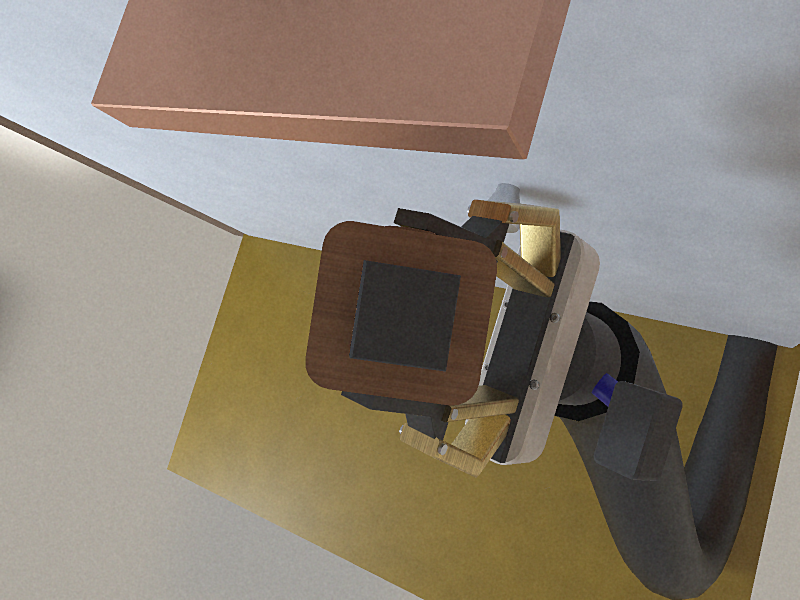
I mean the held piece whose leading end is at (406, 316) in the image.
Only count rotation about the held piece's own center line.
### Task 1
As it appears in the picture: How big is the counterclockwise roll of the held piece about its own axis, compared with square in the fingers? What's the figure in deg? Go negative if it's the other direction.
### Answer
8.3
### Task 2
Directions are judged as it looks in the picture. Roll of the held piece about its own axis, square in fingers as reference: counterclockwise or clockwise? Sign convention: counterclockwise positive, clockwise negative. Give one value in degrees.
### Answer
8.3
